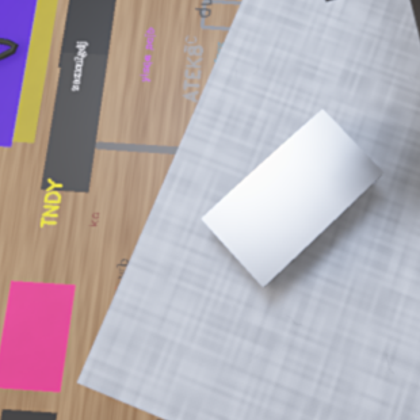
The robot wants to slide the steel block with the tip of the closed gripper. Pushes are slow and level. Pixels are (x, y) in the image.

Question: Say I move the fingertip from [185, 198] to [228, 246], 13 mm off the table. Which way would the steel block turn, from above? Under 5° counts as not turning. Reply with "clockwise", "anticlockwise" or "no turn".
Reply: anticlockwise
